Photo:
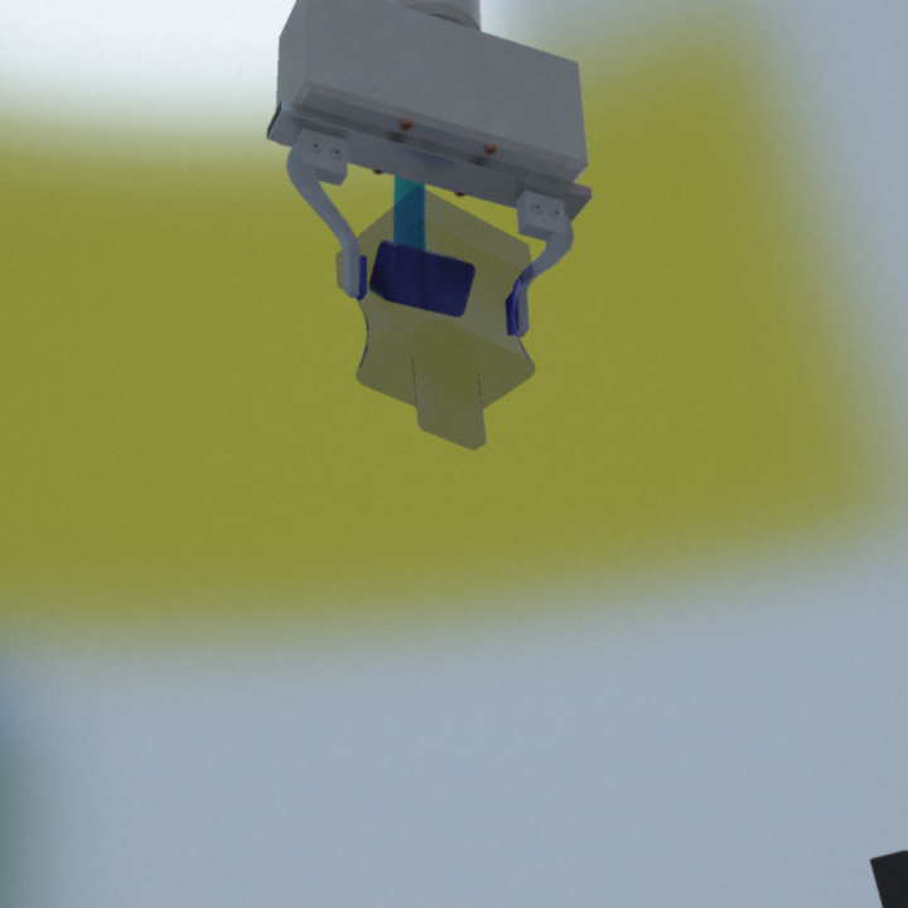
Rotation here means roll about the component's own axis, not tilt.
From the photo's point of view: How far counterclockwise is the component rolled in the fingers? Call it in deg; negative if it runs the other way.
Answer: -18
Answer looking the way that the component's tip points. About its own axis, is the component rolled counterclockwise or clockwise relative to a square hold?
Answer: counterclockwise
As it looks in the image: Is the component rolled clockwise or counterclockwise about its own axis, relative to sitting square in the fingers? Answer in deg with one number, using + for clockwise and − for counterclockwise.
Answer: +18
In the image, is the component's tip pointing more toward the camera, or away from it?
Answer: toward
